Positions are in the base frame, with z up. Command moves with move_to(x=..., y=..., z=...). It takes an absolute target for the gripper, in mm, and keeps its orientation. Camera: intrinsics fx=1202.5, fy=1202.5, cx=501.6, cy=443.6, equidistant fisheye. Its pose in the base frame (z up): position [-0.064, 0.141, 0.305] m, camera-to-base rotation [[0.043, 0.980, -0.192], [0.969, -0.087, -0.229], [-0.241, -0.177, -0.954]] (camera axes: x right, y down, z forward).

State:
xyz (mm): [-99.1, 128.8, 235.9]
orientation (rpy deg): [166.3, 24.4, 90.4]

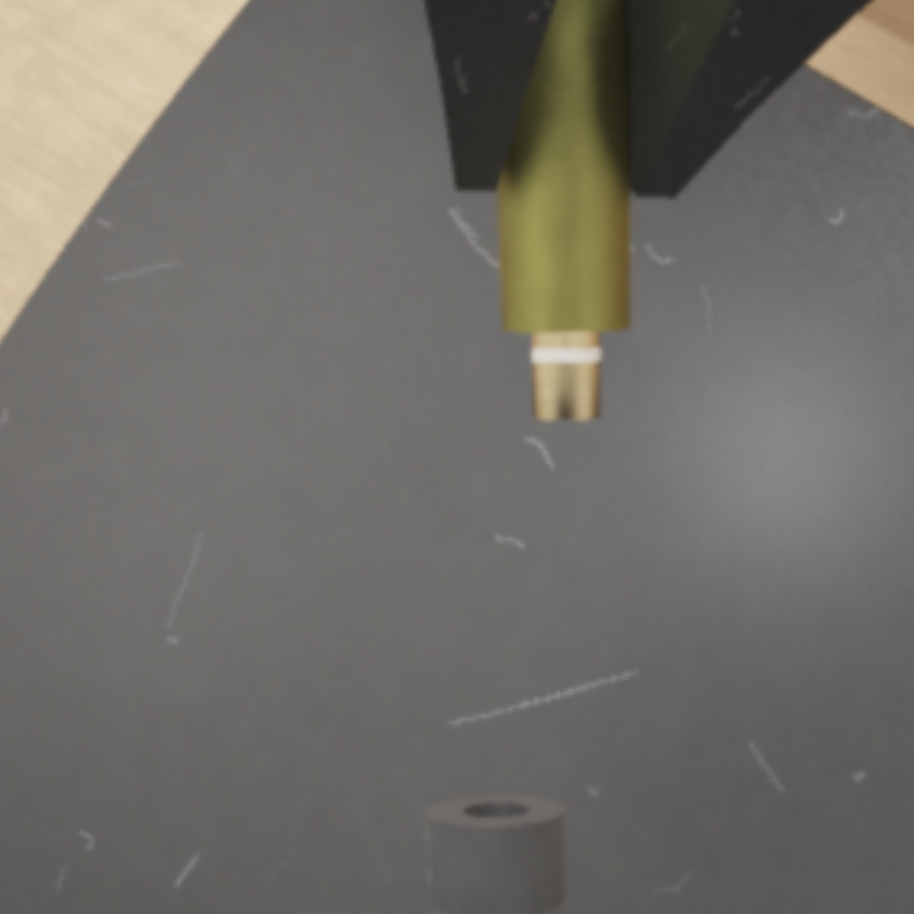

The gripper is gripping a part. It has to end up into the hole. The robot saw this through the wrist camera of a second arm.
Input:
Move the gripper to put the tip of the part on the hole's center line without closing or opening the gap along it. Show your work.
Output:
Now at [-99.1, 128.8, 235.9]
Move by [-1.0, -6.8, -5.9]
x: -99.1 - 1.0 = -100.1
y: 128.8 - 6.8 = 122.0
z: 235.9 - 5.9 = 230.0
Answer: move_to(x=-100.1, y=122.0, z=230.0)
